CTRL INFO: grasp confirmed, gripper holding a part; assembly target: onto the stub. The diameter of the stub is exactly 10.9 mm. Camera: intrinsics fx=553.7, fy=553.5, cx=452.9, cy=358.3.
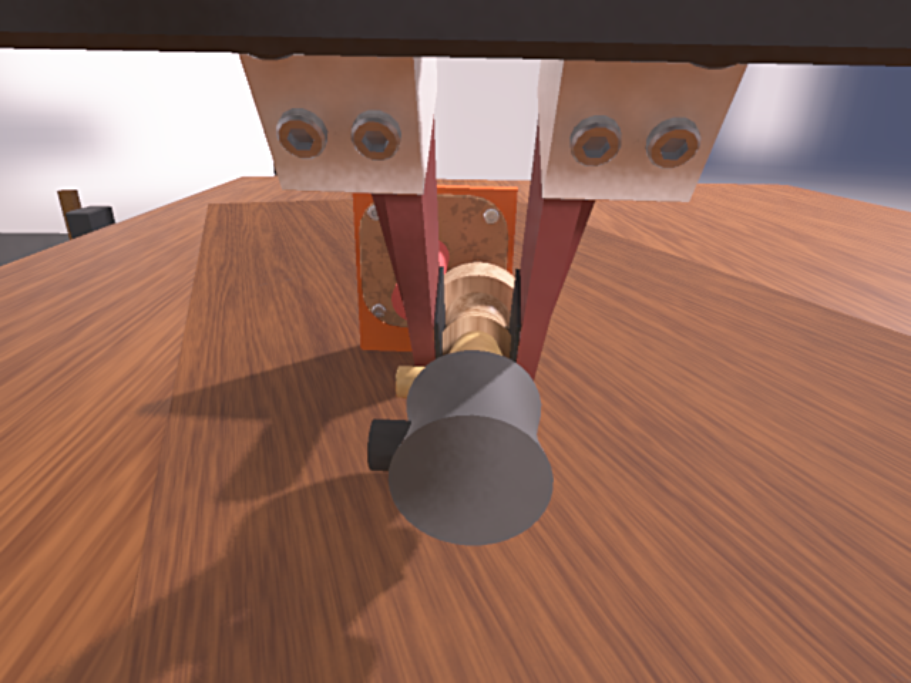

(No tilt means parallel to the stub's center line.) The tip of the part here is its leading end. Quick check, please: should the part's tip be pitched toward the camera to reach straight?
No
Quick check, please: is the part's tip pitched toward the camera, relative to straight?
Yes
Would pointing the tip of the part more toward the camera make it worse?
Yes
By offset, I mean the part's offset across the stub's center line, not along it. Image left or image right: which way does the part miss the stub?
Image right
